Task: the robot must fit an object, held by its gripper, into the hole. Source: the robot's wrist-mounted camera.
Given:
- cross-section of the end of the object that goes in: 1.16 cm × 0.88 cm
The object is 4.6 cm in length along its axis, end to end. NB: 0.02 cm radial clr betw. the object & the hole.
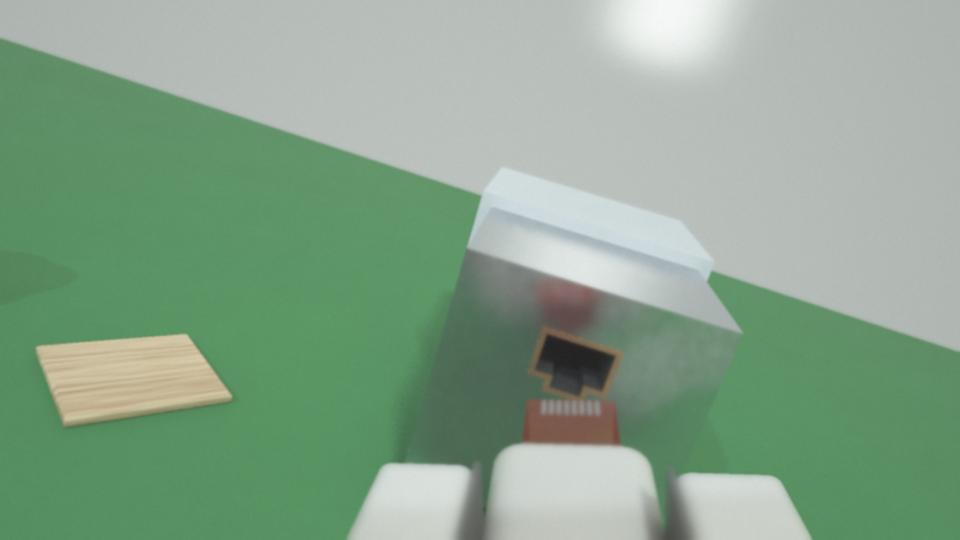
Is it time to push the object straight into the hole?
Not yet. Swing the object's rear end 2° closer to the camera, pivoting on its leading end. Roll it 19° clockwise, as seen from its rear end. Move the object 0.8 mm right and 1.0 mm farther from the camera. Then slide it straight in.
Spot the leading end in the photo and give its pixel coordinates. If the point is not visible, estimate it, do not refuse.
(570,420)
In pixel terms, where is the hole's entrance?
(574,362)
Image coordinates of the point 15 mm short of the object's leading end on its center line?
(571,489)
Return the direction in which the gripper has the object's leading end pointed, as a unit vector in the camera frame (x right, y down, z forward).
[0.14, -0.31, 0.94]
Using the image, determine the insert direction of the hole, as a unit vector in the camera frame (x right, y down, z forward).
[0.14, -0.27, 0.95]
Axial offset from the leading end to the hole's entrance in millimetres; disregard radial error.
21.6 mm
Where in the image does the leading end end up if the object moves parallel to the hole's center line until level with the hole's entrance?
(569,357)
